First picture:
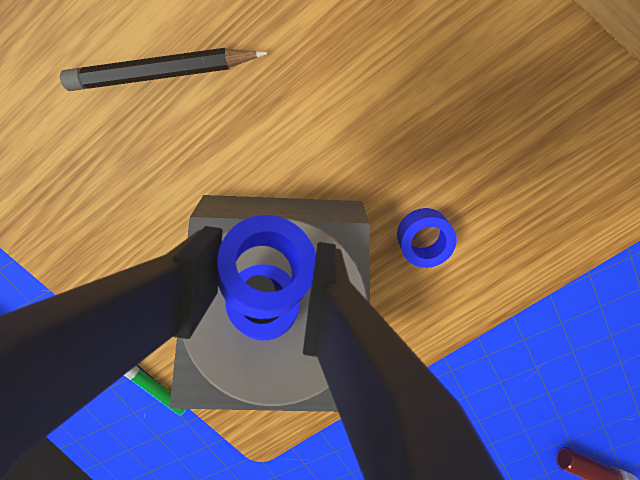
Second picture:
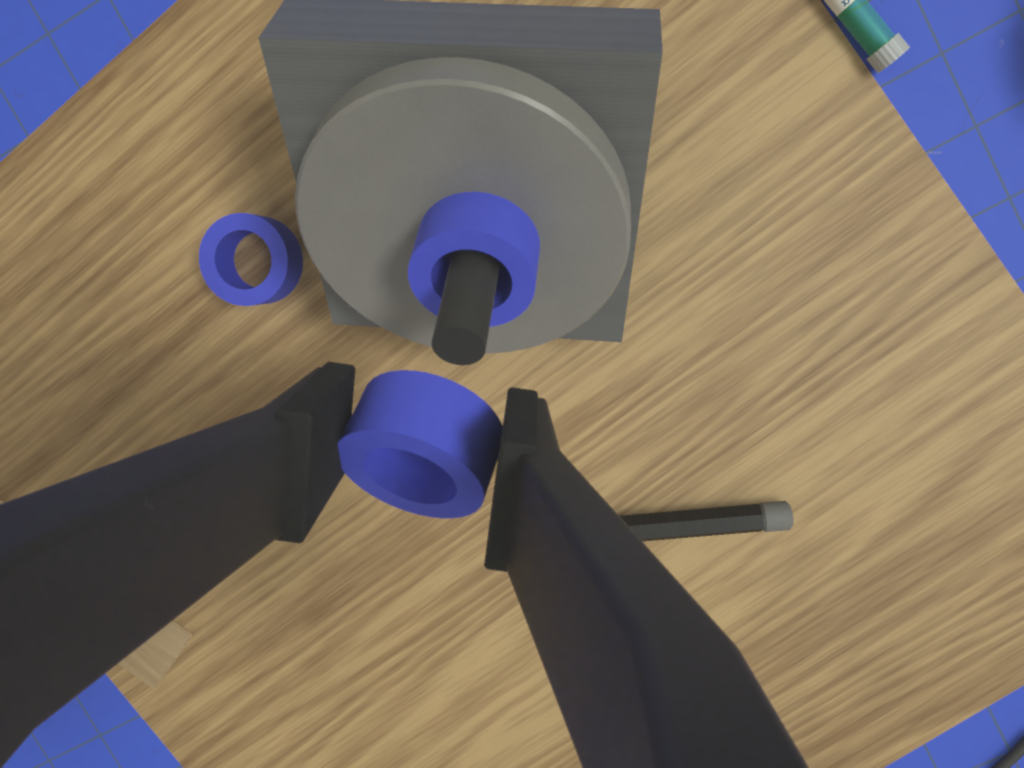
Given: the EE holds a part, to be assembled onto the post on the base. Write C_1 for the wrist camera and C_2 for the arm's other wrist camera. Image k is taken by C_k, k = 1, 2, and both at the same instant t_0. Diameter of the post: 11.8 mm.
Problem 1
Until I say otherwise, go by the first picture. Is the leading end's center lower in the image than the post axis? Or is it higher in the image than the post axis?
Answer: higher

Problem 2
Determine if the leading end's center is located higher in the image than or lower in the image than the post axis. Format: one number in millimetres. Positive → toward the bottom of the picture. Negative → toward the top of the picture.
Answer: -2.6

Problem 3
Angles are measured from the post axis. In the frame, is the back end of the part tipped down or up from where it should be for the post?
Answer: up

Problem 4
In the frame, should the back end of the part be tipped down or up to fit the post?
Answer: down

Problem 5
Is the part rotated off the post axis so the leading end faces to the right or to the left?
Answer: left

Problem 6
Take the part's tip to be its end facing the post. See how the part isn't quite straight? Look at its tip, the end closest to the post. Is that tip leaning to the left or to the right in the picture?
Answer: Left
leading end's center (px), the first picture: [263, 273]
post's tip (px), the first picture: [258, 290]
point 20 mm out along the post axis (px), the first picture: [253, 279]
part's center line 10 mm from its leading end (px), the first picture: [266, 265]
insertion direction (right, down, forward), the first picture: [-0.05, 0.28, 0.96]
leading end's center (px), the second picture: [433, 417]
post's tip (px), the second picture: [458, 346]
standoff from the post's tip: 17.8 mm
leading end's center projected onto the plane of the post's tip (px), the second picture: [447, 354]
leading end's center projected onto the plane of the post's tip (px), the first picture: [266, 284]

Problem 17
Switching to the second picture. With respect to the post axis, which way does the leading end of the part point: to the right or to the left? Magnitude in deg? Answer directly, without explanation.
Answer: 9 degrees right

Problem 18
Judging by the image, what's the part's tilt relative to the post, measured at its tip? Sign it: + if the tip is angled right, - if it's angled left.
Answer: 9°
